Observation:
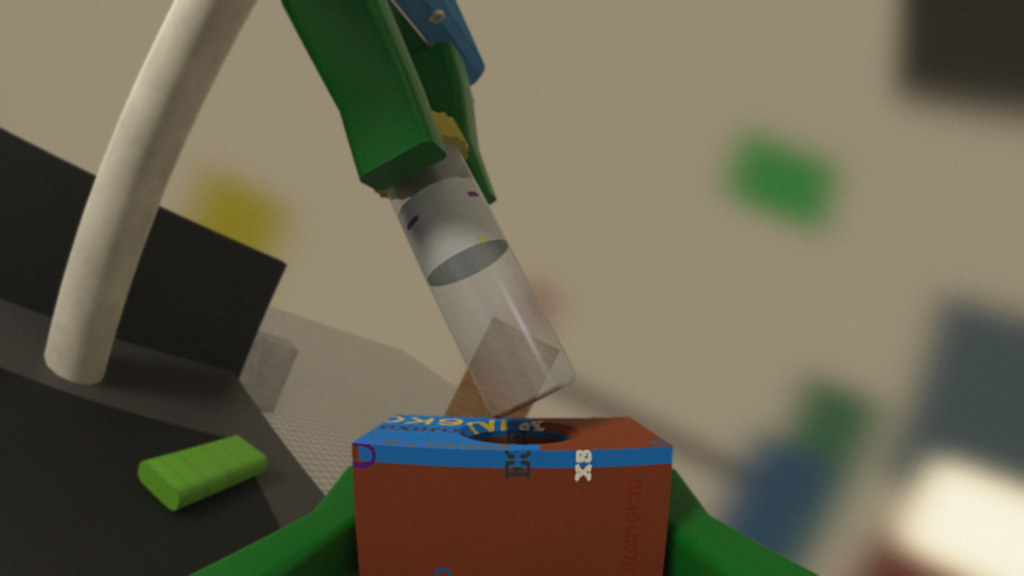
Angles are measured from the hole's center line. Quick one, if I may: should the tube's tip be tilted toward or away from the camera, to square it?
Away
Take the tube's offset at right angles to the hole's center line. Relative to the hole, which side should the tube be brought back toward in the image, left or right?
Left
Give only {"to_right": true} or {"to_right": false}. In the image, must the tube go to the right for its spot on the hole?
{"to_right": false}
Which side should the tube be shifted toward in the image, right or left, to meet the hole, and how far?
Left, 3.3 mm
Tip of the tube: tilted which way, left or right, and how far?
28° to the right
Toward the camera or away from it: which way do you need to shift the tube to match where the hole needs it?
Toward
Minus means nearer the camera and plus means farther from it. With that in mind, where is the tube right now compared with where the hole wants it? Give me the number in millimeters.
+5.8 mm
